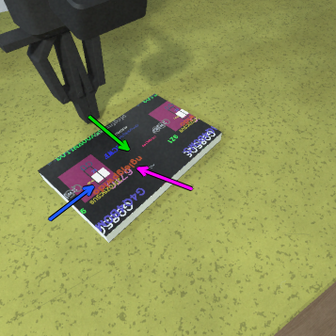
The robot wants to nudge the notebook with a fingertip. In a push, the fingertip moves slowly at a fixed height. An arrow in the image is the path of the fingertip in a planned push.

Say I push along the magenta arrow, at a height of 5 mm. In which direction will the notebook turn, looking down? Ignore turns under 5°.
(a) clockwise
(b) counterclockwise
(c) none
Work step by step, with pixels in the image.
The push goes from (191, 188) to (138, 168).
In the image, it goes mostly left.
The center of mass is at (136, 154).
The push's line passes below the center of mass.
Pushing left, below the center of mass, turns it clockwise.
Answer: a
